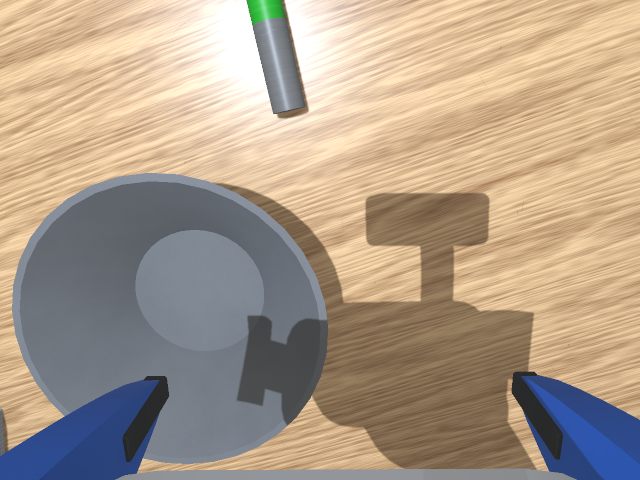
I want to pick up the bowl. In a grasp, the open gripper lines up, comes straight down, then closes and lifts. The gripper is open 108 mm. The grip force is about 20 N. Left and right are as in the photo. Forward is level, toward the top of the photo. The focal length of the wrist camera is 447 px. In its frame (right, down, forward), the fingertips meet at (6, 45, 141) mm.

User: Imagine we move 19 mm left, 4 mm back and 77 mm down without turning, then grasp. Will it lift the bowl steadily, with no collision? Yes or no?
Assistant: No

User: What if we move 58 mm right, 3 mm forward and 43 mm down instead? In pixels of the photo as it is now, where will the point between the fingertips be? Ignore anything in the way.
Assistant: (481, 319)

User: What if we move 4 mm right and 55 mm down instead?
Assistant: (346, 311)

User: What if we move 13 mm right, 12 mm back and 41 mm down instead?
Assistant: (367, 353)

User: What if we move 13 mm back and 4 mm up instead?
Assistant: (337, 428)

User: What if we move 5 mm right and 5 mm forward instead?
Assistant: (354, 371)

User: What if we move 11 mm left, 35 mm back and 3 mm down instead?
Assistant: (304, 467)
